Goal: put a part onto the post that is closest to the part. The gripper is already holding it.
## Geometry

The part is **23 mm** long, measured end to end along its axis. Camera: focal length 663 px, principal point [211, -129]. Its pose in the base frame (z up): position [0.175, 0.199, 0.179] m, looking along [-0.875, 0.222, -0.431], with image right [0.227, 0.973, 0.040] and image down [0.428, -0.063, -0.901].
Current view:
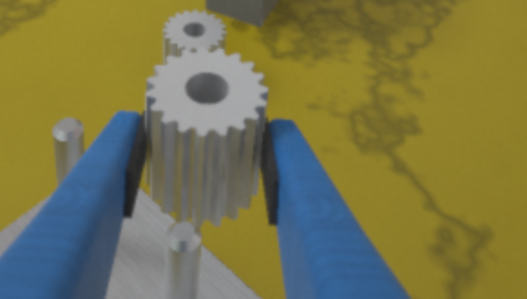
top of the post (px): [183, 231]
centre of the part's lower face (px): [202, 176]
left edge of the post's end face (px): [173, 230]
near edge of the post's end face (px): [183, 241]
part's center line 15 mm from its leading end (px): [205, 121]
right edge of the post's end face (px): [194, 231]
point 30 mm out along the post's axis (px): [187, 128]
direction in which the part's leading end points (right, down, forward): [-0.04, 0.90, 0.43]
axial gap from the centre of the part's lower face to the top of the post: 18.1 mm
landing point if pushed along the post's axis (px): [199, 235]
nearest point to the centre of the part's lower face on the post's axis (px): [185, 171]
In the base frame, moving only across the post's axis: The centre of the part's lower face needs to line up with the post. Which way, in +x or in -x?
-x
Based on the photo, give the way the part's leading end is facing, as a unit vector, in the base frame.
[0.00, 0.00, -1.00]
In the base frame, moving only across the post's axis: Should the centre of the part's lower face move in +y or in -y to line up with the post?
-y
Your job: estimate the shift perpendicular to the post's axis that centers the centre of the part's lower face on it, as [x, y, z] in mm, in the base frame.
[-1.7, -3.1, 0.0]
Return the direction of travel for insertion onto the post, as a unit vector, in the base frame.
[0.00, 0.00, -1.00]
